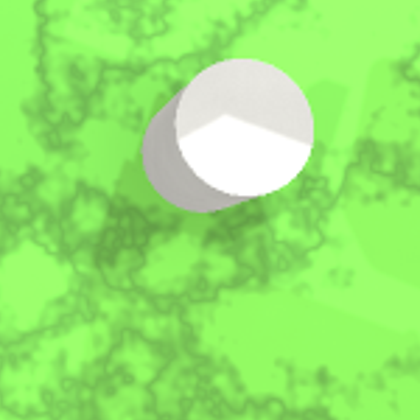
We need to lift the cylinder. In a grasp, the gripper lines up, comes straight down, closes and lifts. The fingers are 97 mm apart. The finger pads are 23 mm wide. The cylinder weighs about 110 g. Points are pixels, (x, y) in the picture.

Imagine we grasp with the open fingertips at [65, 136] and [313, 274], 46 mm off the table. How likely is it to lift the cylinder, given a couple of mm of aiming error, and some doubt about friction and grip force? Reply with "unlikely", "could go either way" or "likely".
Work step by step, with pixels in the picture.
Way in: clear.
The fingers overlap it by 26 mm from their tips.
They meet a corner or a slope.
That's too steep for friction to hold.
Answer: unlikely
